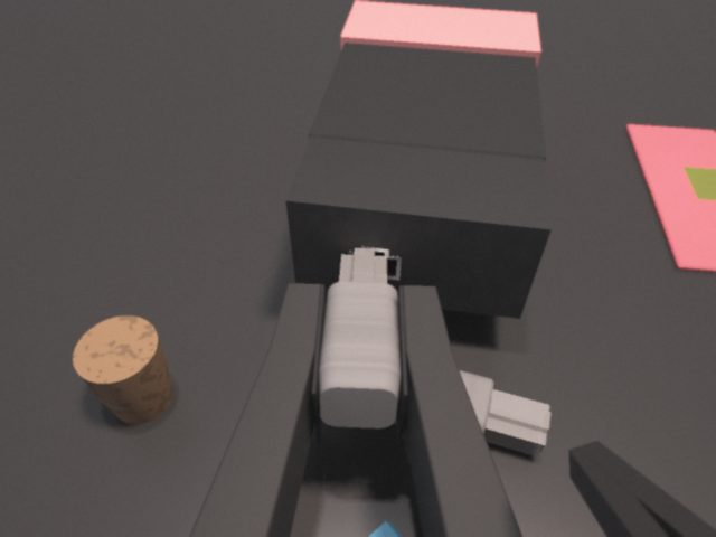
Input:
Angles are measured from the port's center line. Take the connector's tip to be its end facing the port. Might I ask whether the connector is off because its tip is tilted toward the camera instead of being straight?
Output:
No

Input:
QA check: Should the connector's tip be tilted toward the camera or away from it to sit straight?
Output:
The tip should be tilted 10.7° toward the camera.

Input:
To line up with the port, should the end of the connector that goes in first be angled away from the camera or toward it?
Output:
toward

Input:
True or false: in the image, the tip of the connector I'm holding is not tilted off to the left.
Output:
False

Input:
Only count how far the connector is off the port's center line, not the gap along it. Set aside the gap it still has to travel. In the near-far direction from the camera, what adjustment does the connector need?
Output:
Move it farther from the camera.

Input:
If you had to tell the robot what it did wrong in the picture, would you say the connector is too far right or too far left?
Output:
I'd say it's too far left.

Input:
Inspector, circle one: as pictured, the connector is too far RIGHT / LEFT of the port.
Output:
Left
